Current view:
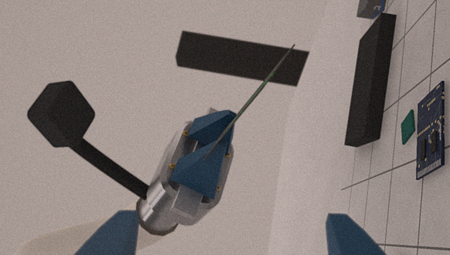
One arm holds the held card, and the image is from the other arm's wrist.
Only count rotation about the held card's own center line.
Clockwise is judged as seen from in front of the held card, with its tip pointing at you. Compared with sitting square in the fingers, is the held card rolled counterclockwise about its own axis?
no
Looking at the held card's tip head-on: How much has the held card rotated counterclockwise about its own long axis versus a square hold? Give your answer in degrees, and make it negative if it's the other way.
-14.6
